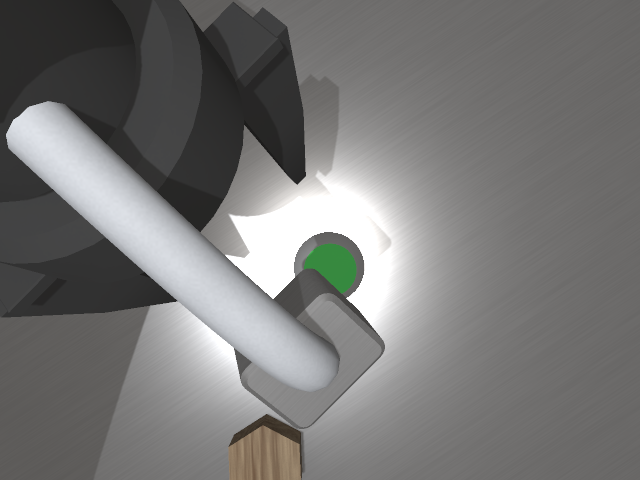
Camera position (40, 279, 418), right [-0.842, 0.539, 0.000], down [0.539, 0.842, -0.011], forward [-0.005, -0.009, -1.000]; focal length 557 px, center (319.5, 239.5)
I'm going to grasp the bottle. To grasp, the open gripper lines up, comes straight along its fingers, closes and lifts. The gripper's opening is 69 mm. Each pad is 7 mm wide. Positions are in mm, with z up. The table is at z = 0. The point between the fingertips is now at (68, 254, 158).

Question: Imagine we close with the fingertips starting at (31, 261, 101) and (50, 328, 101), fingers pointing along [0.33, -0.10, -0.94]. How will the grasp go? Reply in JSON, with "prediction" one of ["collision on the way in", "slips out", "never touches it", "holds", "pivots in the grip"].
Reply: {"prediction": "holds"}

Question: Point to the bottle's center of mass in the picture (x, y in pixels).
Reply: (328, 265)
